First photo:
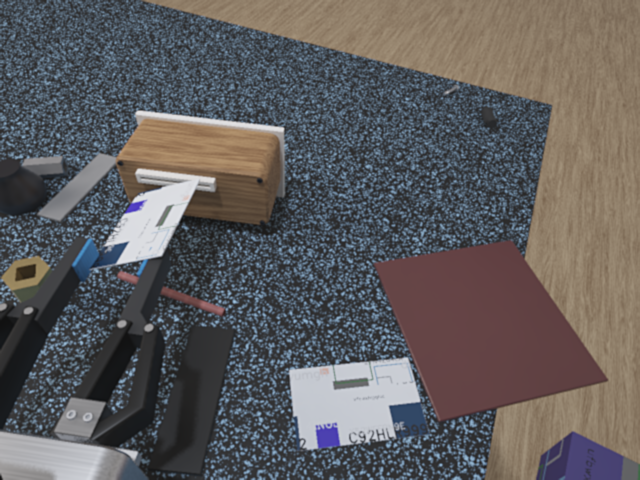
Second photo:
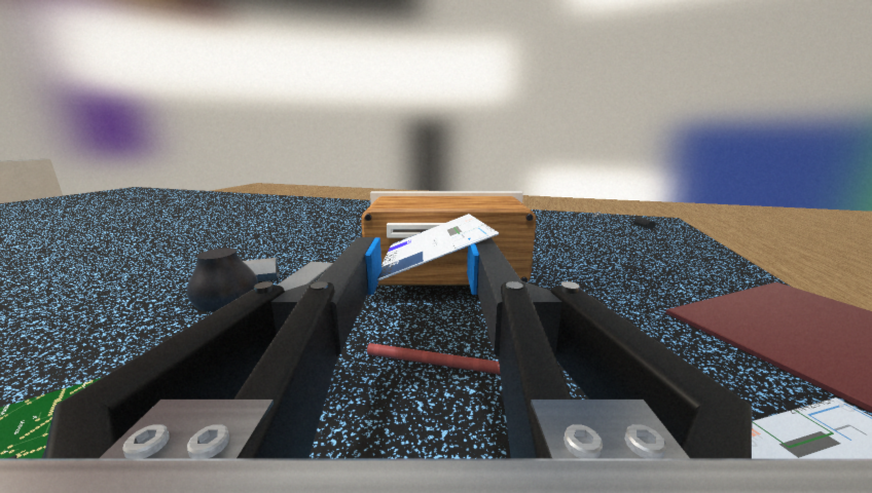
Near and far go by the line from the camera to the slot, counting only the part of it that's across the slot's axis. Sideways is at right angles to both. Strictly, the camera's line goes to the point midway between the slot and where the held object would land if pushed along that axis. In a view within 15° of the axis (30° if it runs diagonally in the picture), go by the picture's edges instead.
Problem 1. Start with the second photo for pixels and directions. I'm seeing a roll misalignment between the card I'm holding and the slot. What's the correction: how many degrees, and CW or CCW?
21° CW
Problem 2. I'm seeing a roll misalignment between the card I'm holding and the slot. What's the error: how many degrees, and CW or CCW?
21° CCW
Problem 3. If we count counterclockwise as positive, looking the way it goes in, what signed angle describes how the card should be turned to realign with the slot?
-21°
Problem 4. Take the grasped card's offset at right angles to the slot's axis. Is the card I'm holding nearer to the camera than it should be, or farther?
It's nearer than it should be.
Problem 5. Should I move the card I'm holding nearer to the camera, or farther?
I should move it farther.
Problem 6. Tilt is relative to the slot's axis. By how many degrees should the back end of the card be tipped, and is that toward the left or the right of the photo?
2°, toward the left.
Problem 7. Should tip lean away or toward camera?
toward
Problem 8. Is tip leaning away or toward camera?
away
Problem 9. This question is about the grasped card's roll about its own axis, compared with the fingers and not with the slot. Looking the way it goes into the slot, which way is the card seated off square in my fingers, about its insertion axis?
Counterclockwise
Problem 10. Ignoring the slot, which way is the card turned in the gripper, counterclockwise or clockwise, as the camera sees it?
It's turned counterclockwise in the gripper.
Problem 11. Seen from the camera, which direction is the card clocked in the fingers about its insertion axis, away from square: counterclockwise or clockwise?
counterclockwise
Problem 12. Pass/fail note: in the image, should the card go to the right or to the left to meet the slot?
To the right
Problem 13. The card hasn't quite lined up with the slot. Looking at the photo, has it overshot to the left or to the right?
It has overshot to the left.
